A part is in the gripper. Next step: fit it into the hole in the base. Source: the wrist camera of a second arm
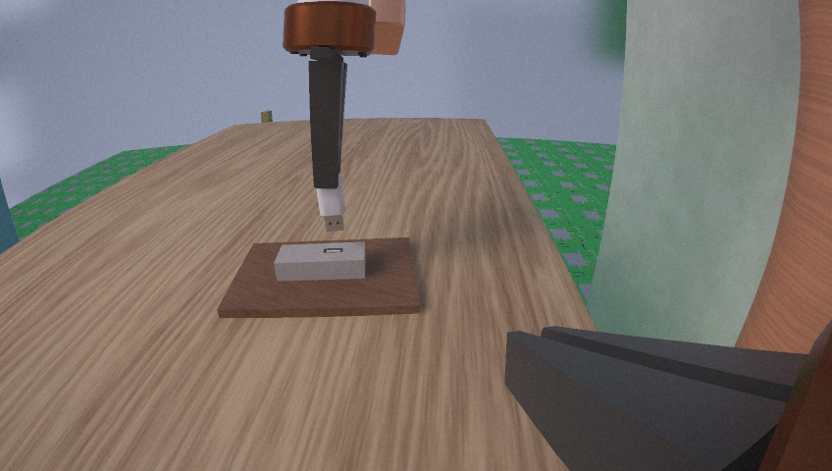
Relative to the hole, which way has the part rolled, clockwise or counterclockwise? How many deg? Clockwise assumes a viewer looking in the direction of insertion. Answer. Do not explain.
1° counterclockwise
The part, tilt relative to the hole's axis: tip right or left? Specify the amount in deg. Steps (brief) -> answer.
Tip at (335, 229)
20 mm back along its center line: (331, 202)
If it were straight, that would be at (332, 202)
The difference has a component of 1.4 px left
At about 1.5 px/mm, that's 1.4 / 1.5 = 0.9 mm
Its back end leans asin(0.9 / 20) = 3° that way, so its tip points right
So: 3° right
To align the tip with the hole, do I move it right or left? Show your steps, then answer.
Tip at (335, 229), hole at (333, 250)
Gap along the axis ≈ 16.7 mm
Pushed straight in, it lands at (337, 251)
Its miss has a component of 4.1 px right
Scale that way ≈ 1.42 px/mm
Offset = 4.1 / 1.42 = 2.9 mm
So: Left
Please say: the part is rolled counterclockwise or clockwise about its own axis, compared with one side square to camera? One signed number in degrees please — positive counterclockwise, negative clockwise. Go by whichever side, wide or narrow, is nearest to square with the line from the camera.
-7
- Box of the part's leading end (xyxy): [326, 227, 344, 232]
